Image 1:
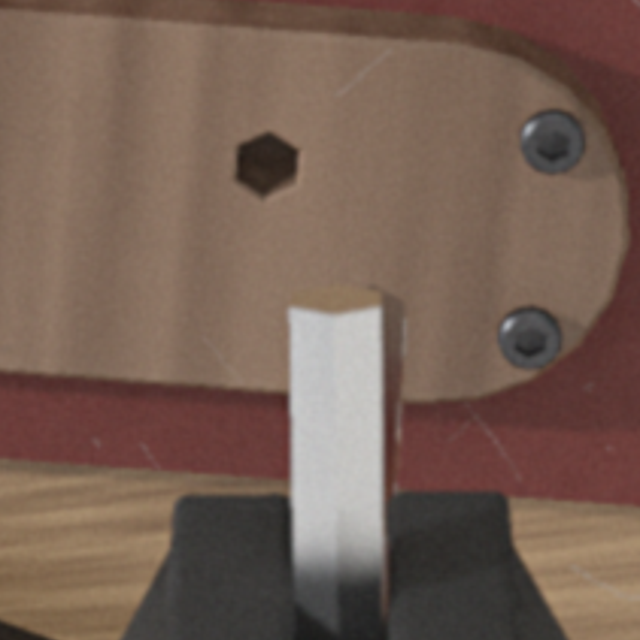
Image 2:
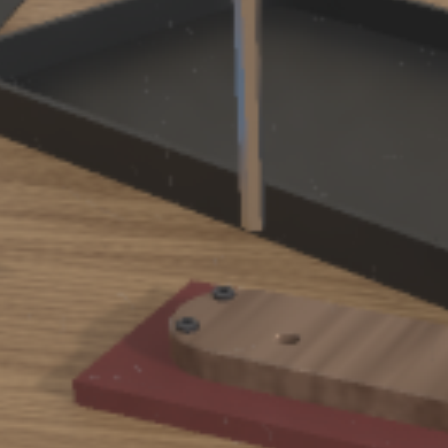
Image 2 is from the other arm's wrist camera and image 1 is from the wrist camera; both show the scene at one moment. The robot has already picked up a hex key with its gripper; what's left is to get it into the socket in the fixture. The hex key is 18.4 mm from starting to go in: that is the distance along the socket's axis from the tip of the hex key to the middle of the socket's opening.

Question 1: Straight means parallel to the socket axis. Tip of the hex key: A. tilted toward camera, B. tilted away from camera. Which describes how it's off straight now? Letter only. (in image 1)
B
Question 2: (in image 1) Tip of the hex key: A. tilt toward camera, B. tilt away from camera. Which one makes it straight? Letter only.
A
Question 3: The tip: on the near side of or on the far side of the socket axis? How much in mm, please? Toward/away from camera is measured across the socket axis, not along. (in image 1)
2.1 mm to the far side
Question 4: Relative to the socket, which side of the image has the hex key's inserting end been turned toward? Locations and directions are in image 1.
Right
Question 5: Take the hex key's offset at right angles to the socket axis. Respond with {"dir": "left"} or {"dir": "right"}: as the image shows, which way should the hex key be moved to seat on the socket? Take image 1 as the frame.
{"dir": "left"}
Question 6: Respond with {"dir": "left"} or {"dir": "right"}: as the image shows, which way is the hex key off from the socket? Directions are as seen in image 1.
{"dir": "right"}
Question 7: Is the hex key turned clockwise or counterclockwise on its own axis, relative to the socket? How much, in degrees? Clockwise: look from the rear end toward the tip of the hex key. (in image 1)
6° counterclockwise
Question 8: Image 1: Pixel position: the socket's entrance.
[267, 166]
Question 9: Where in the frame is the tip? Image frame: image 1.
[374, 317]
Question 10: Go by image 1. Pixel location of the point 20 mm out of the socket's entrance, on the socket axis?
[261, 293]
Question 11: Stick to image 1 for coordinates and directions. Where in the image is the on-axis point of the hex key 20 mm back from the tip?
[363, 445]
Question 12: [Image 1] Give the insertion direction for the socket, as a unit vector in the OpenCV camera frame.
[0.01, -0.34, 0.94]
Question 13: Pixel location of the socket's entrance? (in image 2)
[287, 338]
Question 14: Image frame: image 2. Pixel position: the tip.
[253, 227]
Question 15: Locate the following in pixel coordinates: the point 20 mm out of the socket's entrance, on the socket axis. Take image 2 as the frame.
[284, 227]
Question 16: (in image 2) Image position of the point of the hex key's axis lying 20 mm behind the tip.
[250, 114]
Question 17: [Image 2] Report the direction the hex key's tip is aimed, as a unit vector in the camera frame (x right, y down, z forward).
[-0.01, 0.80, 0.60]
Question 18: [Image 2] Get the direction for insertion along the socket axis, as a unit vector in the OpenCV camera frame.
[0.00, 0.85, 0.52]
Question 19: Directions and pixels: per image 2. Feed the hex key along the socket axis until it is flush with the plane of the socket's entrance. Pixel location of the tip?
[257, 327]
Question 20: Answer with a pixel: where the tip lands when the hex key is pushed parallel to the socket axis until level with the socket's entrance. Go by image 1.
[369, 198]
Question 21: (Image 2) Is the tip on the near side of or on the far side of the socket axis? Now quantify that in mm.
4.4 mm to the far side
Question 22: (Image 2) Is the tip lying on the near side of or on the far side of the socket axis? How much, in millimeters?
4.4 mm to the far side
